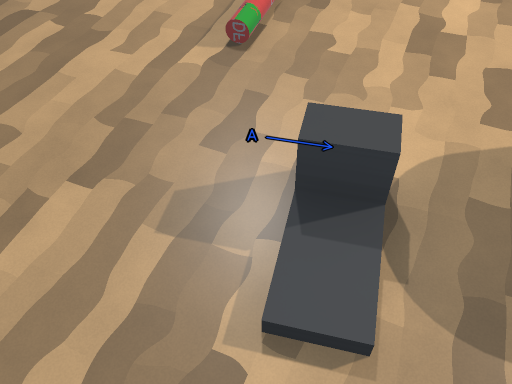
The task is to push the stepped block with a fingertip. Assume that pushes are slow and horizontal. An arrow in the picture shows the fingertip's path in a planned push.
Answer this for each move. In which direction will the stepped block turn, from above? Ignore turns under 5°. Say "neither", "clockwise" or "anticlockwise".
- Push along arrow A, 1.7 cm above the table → clockwise
